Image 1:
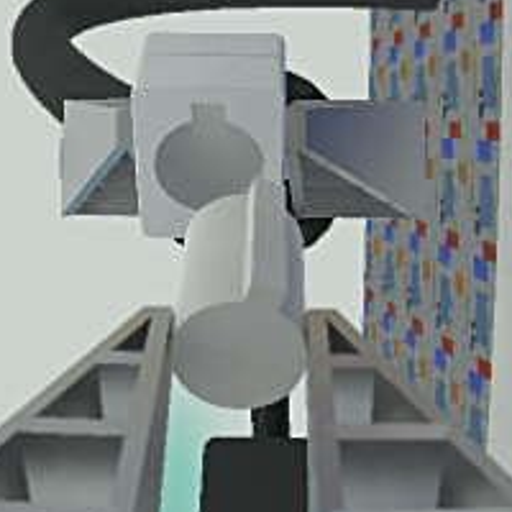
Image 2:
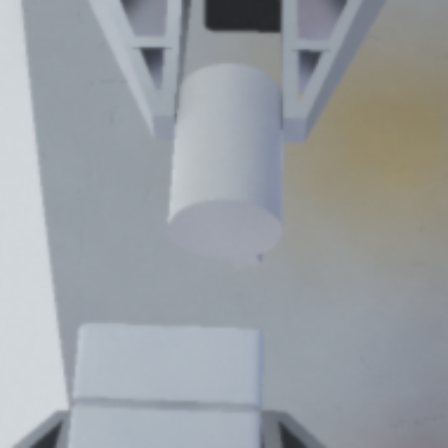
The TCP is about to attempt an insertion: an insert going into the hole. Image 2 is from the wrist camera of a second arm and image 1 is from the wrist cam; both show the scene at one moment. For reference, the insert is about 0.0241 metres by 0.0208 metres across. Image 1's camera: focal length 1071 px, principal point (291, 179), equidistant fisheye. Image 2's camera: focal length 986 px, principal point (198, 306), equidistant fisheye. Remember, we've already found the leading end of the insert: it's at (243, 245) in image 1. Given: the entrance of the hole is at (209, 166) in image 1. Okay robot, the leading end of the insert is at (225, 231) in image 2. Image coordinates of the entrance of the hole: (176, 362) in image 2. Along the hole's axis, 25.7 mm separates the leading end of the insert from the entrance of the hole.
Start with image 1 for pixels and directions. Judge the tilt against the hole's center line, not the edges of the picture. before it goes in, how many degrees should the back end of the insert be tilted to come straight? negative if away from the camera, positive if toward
-5°

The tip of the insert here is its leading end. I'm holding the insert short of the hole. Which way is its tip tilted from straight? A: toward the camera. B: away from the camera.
B

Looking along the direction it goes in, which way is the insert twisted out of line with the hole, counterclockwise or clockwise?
It's twisted 19° clockwise out of line.

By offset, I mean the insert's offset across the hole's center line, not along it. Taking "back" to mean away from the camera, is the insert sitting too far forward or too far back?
too far forward

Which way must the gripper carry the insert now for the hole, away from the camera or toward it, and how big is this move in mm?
Away from the camera, 1.2 mm.

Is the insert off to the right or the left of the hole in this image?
The right

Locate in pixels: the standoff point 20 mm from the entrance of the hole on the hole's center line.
(203, 229)

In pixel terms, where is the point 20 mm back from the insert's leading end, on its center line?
(240, 313)

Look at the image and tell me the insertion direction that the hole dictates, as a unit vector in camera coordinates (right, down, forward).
[-0.01, -0.57, 0.82]

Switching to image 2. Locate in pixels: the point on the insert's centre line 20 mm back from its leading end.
(228, 143)

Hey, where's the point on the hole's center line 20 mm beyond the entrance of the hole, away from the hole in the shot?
(183, 256)

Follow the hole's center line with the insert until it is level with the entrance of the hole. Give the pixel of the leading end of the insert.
(219, 364)

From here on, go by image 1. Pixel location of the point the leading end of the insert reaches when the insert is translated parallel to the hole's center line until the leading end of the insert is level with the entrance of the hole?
(247, 164)

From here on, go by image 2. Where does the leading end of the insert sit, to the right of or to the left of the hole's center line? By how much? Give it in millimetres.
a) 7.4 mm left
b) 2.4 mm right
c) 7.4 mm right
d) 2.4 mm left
c

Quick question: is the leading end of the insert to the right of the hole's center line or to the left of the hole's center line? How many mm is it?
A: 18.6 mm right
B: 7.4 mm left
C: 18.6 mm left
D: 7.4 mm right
D
